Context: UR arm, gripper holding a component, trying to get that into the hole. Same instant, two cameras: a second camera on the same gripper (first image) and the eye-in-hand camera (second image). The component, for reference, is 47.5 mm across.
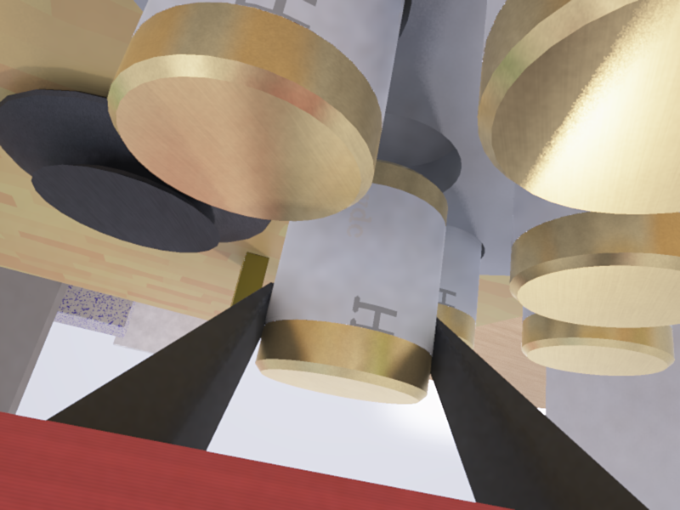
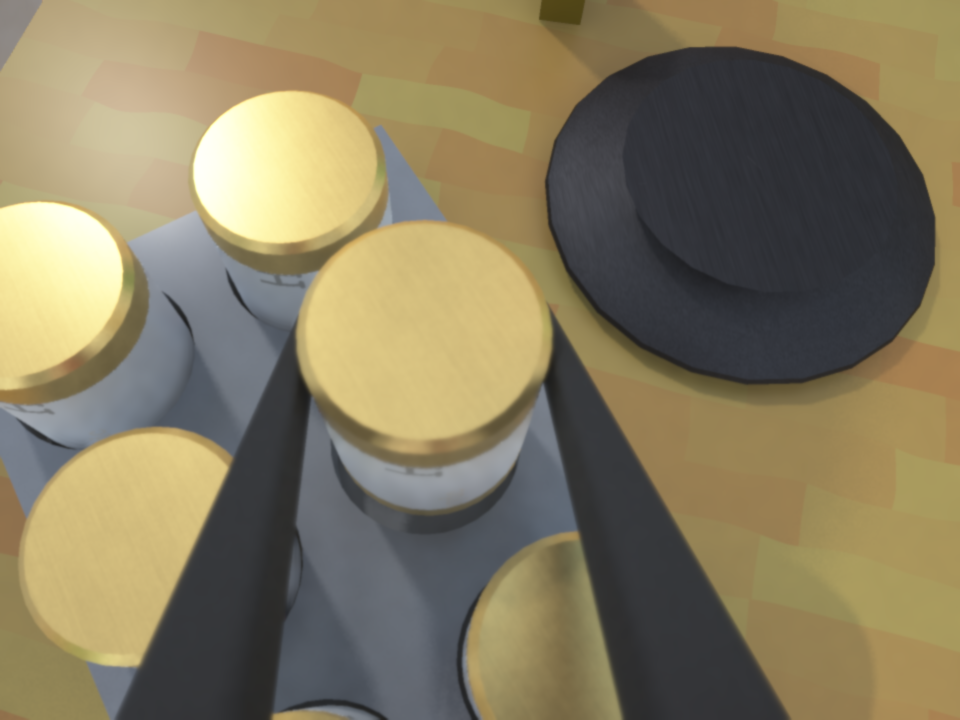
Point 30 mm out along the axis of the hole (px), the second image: [423, 402]
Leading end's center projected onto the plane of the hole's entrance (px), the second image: [430, 437]
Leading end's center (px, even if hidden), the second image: [429, 423]
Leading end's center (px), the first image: [372, 197]
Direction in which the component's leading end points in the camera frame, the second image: [-0.04, 0.37, 0.93]
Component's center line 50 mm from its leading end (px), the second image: [426, 346]
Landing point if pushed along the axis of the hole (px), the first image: [378, 163]
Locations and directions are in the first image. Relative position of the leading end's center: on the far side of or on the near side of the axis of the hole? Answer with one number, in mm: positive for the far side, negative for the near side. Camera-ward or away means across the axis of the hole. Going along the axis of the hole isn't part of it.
0.2
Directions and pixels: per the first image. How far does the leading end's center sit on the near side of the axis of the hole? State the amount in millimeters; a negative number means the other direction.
-0.2
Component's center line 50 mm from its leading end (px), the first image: [345, 352]
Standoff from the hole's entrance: 12.8 mm
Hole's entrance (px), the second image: [426, 438]
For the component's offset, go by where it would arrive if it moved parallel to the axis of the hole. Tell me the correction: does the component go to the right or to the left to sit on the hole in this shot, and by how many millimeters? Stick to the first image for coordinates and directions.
To the right, 1.2 millimeters
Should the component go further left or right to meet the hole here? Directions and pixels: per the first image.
right
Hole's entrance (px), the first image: [382, 164]
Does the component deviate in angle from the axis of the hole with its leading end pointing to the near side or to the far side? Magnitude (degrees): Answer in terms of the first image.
Far side, 0.1°
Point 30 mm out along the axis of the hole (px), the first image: [368, 246]
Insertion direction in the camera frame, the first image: [0.18, -0.91, 0.36]
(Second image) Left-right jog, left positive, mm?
1.2 mm
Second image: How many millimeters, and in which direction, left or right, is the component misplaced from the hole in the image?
1.2 mm, right
